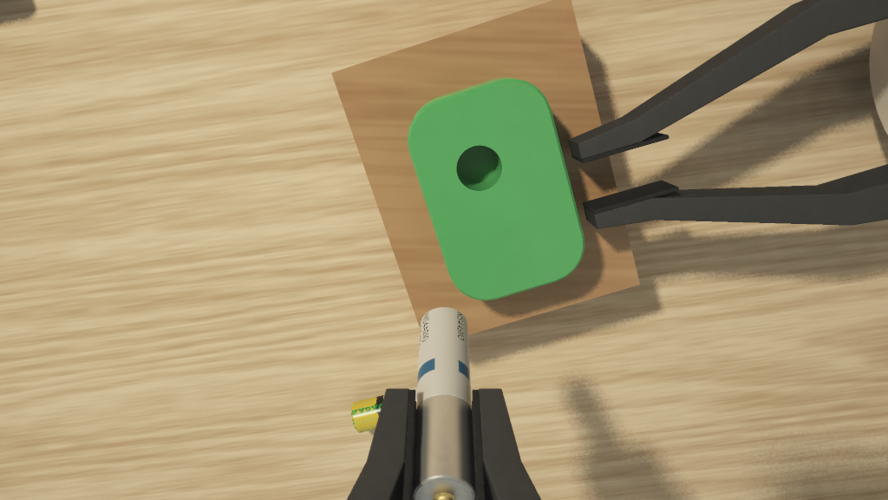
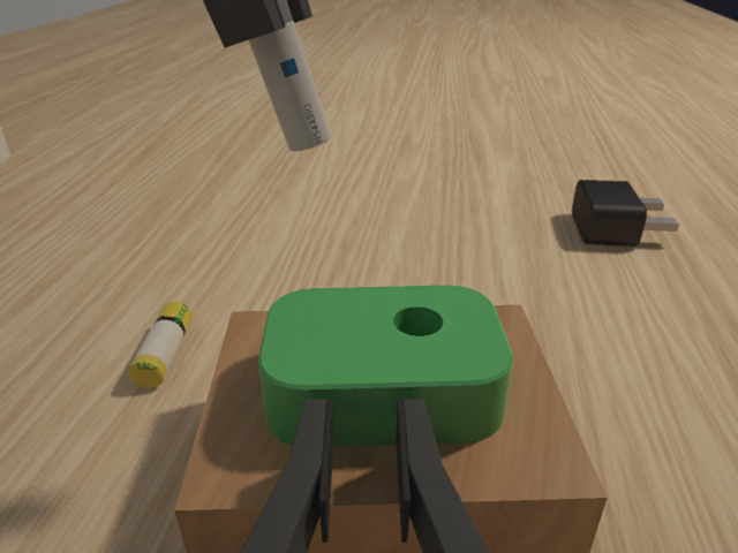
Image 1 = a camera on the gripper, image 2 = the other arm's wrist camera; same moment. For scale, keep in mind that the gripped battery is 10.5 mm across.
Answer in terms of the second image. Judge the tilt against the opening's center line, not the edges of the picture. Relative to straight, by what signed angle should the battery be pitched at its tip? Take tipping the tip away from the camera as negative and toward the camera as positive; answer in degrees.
-6°

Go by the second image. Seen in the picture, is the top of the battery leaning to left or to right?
left

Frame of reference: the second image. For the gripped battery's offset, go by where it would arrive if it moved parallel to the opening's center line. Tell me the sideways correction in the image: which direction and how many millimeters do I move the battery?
Right, 25 mm

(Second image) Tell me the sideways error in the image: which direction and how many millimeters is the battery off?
Left, 25 mm

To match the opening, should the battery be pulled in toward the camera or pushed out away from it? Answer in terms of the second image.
Pulled in
